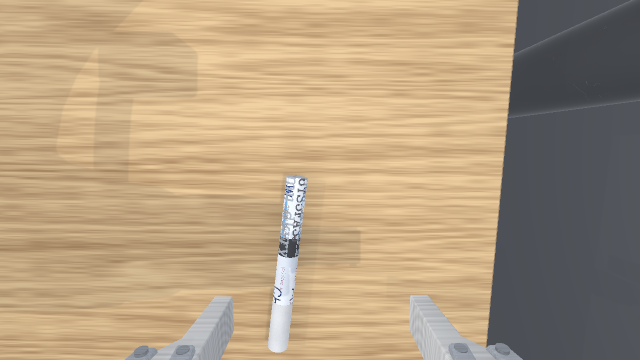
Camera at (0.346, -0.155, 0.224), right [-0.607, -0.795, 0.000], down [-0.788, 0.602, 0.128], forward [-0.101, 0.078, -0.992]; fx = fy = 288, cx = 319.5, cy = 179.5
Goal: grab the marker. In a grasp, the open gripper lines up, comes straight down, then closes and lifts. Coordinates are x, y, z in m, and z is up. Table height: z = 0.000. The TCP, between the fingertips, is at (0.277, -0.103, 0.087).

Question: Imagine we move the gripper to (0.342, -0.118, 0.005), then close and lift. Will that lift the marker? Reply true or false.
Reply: true
